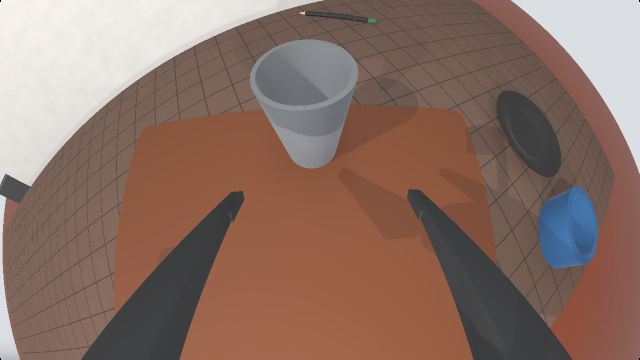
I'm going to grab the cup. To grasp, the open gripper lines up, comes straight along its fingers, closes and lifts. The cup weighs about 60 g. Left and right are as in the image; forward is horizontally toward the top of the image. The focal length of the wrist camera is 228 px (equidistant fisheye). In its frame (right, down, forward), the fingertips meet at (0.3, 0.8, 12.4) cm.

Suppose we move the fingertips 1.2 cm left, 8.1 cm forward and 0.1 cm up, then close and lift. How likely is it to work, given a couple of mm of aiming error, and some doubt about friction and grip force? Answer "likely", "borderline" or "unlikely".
likely

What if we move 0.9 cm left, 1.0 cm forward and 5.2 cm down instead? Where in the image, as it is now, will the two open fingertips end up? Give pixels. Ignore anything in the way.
(256, 201) and (373, 201)

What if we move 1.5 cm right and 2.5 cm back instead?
(267, 239) and (436, 235)
